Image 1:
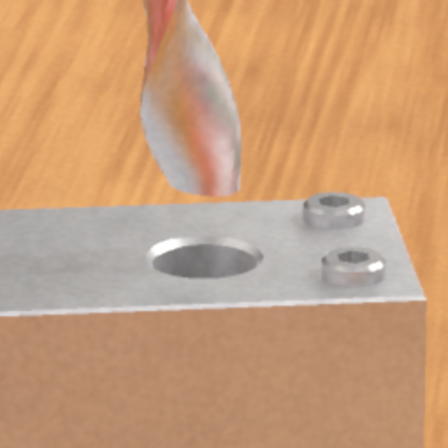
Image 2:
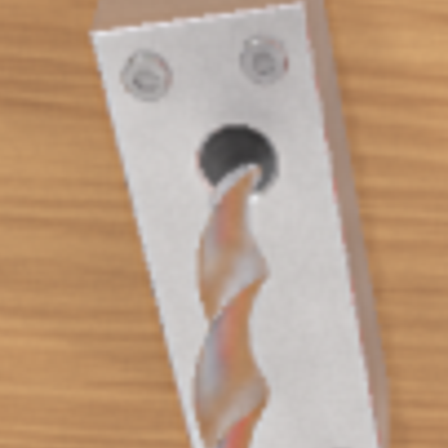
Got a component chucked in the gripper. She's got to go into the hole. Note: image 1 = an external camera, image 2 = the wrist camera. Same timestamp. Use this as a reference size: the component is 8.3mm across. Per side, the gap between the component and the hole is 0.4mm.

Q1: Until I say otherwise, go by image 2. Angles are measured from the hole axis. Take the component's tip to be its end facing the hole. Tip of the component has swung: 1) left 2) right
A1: 1
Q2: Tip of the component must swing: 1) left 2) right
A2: 2
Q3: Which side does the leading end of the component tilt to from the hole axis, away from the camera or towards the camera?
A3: Towards
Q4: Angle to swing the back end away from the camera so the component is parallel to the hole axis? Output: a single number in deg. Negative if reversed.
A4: -10
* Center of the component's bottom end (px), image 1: (203, 185)
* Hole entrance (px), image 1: (204, 257)
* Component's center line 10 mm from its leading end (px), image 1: (181, 75)
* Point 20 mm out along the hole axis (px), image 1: (201, 33)
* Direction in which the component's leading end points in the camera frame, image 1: [0.15, 0.87, 0.47]
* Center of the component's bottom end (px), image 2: (234, 188)
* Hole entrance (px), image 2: (237, 163)
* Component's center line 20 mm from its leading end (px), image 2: (233, 297)
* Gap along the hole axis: 7 mm
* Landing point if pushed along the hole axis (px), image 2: (237, 163)
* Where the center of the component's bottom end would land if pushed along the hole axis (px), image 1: (204, 257)
